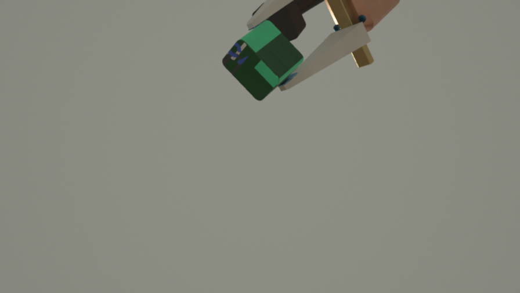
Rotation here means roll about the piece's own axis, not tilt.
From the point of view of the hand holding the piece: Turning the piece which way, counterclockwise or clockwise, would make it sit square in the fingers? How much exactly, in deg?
22 degrees counterclockwise

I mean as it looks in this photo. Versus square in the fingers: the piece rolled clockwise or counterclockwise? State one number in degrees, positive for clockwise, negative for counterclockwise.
-22
